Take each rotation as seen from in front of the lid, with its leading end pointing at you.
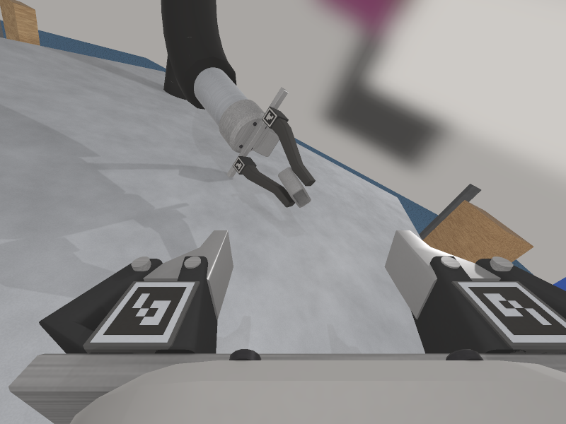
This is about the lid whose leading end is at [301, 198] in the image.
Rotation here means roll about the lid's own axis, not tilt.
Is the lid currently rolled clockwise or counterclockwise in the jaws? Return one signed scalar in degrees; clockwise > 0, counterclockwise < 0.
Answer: 27
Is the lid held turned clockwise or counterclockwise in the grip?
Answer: Clockwise
